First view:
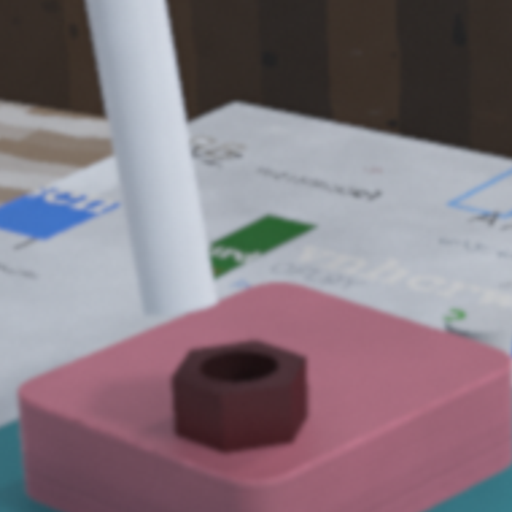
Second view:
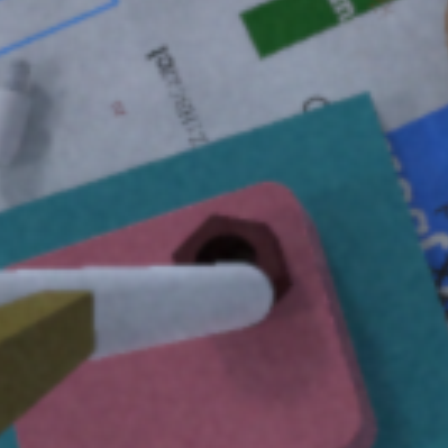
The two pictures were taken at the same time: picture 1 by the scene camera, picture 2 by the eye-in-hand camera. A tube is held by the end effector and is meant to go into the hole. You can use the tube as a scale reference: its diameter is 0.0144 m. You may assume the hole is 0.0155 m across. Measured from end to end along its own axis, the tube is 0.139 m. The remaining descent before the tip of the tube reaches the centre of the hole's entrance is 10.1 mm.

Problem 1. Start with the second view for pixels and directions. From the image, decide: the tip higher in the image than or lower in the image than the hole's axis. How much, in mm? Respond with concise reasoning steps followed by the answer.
Tip at [241, 295], hole at [225, 264]
Gap along the axis ≈ 10.1 mm
Pushed straight in, it lands at [252, 305]
Its miss has a component of 41.8 px toward the bottom of the picture
Scale that way ≈ 4.06 px/mm
Offset = 41.8 / 4.06 = 10.3 mm
Answer: lower, 10.3 mm
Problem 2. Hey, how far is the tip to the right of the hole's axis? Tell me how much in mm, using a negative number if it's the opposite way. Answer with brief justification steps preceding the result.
Tip at [241, 295], hole at [225, 264]
Gap along the axis ≈ 10.1 mm
Pushed straight in, it lands at [252, 305]
Its miss has a component of 30.4 px to the right
Scale that way ≈ 4.17 px/mm
Offset = 30.4 / 4.17 = 7.3 mm
Answer: +7.3
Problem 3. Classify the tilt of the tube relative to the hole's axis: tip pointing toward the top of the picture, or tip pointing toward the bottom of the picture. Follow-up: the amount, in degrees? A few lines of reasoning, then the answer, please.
Tip at [241, 295]
50 mm back along its center line: [167, 304]
If it were straight, that would be at [169, 234]
The difference has a component of 67.8 px toward the bottom of the picture
At about 5.11 px/mm, that's 67.8 / 5.11 = 13.3 mm
Its tail end leans asin(13.3 / 50) = 15° that way, so its tip points toward the top of the picture
Answer: up, 15 deg
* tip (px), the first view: [179, 308]
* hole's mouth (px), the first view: [239, 366]
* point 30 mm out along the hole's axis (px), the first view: [231, 219]
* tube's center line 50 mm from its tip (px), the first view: [133, 47]
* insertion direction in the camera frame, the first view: [0.01, 0.88, 0.47]
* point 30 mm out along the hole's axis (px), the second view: [186, 228]
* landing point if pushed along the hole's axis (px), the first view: [182, 356]
